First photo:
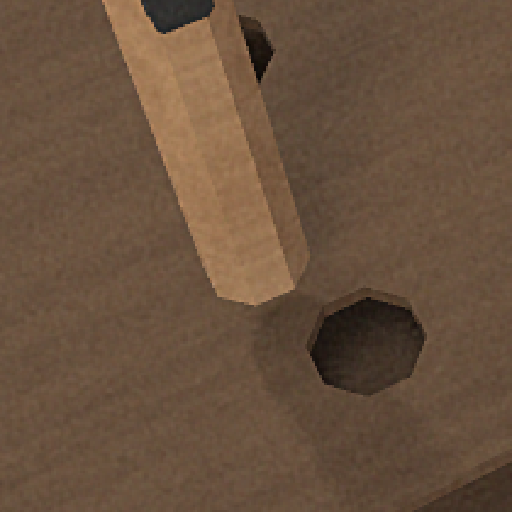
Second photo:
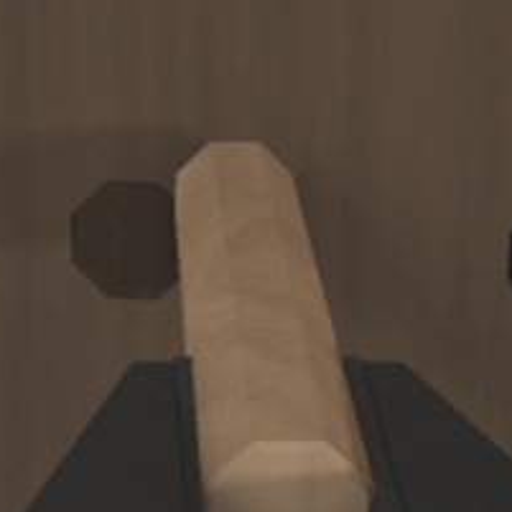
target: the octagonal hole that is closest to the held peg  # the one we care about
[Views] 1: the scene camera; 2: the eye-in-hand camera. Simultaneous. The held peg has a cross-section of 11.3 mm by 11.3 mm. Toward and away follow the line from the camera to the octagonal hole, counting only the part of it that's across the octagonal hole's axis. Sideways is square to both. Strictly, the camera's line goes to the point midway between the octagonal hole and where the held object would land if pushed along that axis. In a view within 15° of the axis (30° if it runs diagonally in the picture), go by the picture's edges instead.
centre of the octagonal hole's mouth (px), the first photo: (366, 340)
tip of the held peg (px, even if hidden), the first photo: (258, 264)
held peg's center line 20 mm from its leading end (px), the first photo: (220, 155)
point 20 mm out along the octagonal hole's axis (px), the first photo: (345, 260)
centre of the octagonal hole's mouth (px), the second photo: (132, 240)
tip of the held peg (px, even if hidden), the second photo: (233, 194)
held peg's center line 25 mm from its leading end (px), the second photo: (247, 280)
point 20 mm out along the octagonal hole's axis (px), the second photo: (102, 303)
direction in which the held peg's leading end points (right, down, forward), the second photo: [0.00, -0.30, 0.95]
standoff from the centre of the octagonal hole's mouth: 7.3 mm
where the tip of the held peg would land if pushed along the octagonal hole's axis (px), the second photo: (240, 175)
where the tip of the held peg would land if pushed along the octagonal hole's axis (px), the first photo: (268, 293)
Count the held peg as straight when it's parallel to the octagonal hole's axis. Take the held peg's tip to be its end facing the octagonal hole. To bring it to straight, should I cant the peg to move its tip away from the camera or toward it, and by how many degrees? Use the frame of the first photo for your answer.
Tip away from the camera, 8°
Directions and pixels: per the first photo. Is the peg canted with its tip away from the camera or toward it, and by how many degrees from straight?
Tip toward the camera, 8°
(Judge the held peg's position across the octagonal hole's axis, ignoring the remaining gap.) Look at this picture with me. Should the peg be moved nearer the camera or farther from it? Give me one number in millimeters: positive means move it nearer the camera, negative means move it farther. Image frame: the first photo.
+9.9 mm
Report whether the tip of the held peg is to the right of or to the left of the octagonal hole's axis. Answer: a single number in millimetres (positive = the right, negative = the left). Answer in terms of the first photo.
-9.2
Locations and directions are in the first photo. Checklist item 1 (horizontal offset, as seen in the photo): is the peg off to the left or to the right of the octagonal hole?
Left
